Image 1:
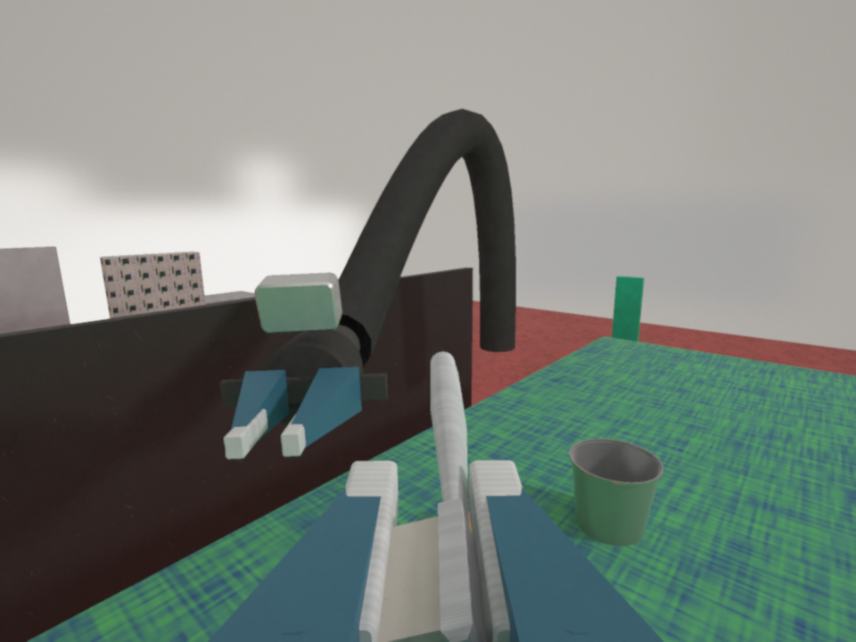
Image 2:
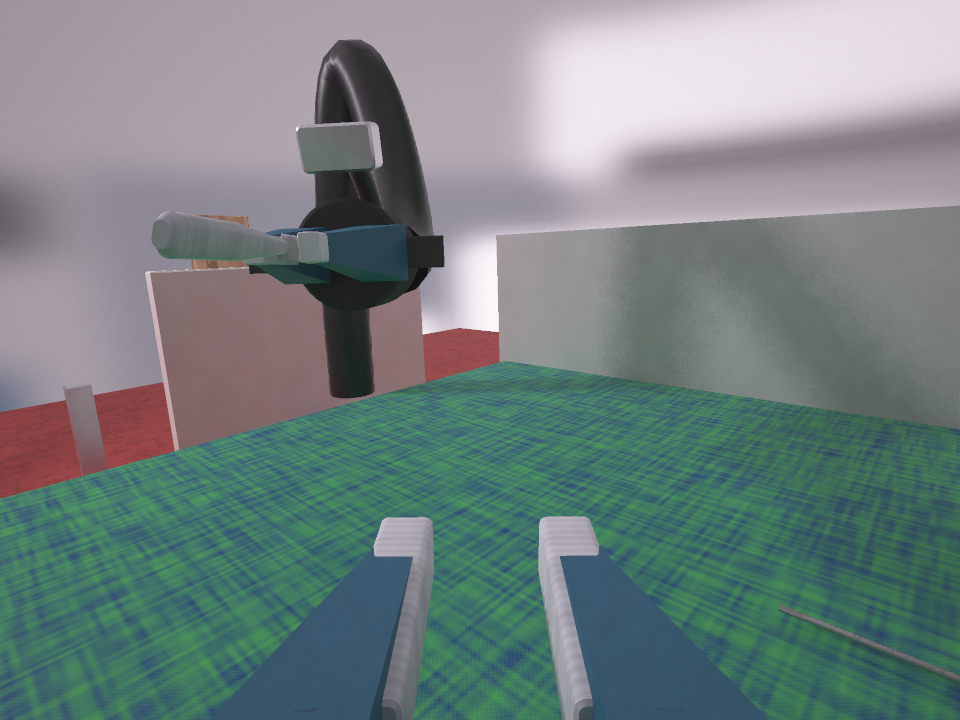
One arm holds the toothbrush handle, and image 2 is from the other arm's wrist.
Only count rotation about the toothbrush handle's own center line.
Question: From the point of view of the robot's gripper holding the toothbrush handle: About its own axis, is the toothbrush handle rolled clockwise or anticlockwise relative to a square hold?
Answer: anticlockwise

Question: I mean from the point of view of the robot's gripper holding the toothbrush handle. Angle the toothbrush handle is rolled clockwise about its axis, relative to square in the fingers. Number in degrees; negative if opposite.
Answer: -15

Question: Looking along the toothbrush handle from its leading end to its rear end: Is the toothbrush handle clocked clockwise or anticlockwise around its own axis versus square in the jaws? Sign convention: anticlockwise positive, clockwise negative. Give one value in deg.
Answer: -15

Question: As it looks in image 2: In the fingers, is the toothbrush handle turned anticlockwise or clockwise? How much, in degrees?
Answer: clockwise, 15°
